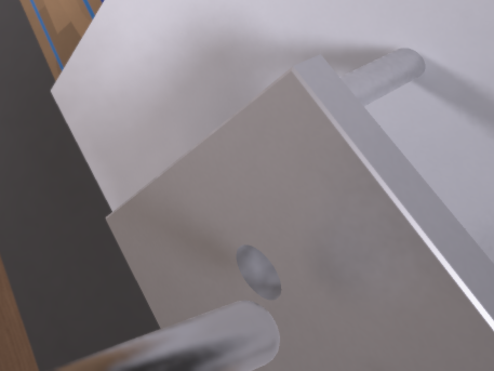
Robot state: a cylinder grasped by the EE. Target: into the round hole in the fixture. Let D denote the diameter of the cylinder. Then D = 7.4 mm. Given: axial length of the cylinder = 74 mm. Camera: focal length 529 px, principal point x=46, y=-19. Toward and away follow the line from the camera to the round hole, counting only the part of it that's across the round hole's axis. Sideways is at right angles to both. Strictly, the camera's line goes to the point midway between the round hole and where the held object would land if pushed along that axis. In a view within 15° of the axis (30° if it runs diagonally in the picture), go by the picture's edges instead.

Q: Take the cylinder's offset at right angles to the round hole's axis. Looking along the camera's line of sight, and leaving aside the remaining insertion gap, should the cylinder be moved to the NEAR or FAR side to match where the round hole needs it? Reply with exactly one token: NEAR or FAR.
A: FAR
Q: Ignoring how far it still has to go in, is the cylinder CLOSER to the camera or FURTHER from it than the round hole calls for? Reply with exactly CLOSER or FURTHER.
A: CLOSER
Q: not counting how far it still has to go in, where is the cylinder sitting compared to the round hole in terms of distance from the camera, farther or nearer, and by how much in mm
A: nearer, 5.6 mm
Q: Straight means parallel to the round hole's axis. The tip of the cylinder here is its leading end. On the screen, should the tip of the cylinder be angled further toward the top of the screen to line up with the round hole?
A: Yes
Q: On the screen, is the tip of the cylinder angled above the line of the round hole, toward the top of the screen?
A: No
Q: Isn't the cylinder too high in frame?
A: No
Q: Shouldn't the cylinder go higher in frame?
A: Yes
